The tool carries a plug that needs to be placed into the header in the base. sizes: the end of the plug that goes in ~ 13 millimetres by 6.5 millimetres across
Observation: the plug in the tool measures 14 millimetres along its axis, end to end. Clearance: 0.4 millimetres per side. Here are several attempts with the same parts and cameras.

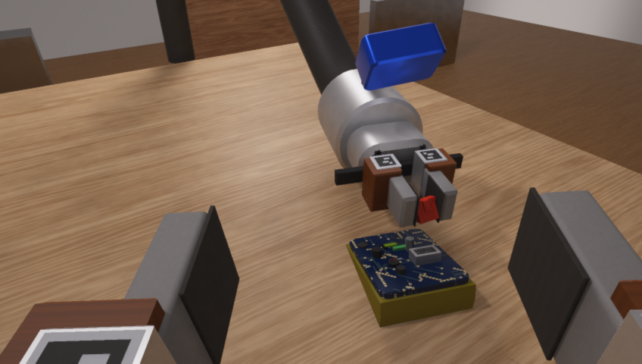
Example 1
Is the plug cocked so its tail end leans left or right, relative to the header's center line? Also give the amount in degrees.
Left, 14°
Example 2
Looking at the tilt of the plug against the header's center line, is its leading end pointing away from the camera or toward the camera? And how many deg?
Toward, 8°
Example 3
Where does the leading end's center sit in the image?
[427, 220]
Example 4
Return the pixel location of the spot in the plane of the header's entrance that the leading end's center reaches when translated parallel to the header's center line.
[427, 249]
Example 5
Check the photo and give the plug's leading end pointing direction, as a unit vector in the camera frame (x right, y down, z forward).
[0.27, 0.96, 0.12]

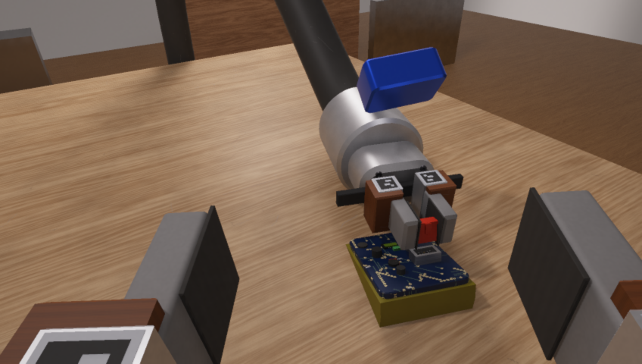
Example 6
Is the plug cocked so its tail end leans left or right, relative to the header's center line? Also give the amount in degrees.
0°
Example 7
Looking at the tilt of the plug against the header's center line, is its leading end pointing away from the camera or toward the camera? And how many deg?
0°
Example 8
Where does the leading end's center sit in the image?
[425, 240]
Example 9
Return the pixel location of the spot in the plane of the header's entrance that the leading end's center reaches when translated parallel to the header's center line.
[424, 250]
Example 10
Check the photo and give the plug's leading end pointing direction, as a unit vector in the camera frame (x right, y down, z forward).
[0.07, 0.94, 0.33]

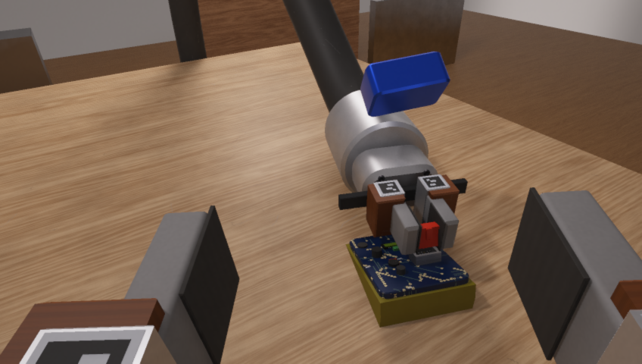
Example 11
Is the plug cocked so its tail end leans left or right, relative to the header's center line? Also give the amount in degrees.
0°
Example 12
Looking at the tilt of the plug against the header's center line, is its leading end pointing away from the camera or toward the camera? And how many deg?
0°
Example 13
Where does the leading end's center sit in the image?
[426, 245]
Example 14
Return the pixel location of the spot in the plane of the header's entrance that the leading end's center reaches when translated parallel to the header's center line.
[426, 252]
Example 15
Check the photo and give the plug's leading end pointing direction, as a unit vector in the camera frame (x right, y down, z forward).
[0.07, 0.94, 0.33]
